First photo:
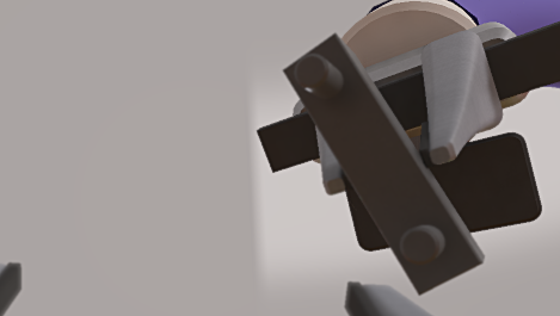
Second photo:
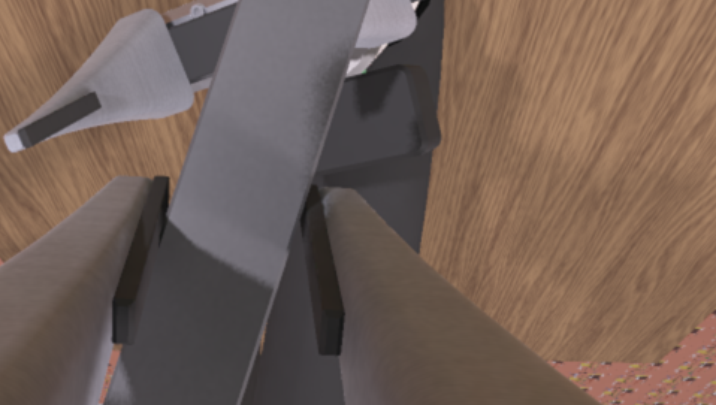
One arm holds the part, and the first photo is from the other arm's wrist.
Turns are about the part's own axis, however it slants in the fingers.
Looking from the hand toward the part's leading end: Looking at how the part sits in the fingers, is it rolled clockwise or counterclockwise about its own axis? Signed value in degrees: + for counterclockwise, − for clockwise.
-15
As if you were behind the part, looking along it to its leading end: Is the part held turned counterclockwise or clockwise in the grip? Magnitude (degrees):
15° clockwise
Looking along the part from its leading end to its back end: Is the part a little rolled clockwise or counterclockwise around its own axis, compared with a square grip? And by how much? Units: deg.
15° counterclockwise
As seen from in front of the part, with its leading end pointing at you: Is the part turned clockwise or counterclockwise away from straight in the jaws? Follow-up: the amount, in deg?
15° counterclockwise
